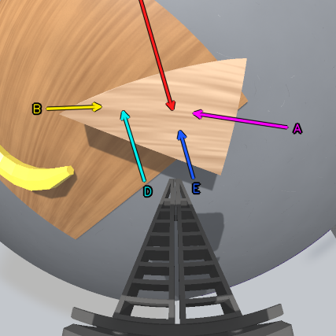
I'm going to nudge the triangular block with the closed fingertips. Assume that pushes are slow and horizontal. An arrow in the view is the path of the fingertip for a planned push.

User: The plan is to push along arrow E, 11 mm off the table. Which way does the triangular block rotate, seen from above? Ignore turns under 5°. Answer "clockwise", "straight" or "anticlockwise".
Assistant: anticlockwise
